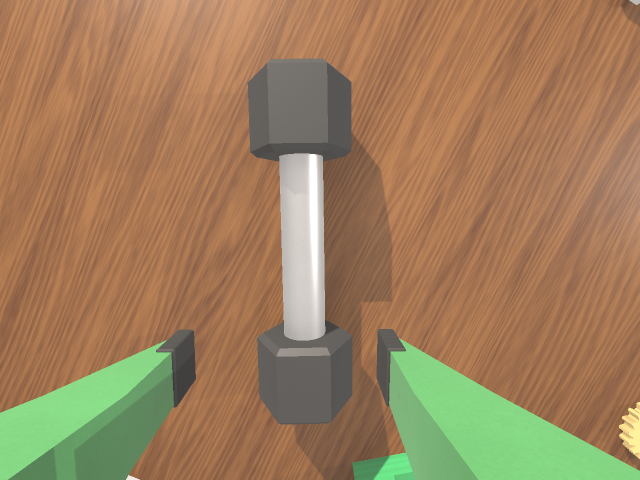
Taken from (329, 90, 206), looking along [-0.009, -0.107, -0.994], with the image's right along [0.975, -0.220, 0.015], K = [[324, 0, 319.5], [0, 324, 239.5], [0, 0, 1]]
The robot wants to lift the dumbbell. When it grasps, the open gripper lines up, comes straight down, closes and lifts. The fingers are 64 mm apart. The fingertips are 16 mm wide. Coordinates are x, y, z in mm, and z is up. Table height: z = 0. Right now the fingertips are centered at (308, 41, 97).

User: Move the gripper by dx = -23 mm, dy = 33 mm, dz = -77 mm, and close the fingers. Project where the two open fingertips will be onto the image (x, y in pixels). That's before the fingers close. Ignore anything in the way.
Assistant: (190, 249) and (301, 249)

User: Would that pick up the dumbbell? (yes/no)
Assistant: no

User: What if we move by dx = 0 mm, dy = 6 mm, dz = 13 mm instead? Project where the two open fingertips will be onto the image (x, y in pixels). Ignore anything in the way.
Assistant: (175, 355) and (380, 354)
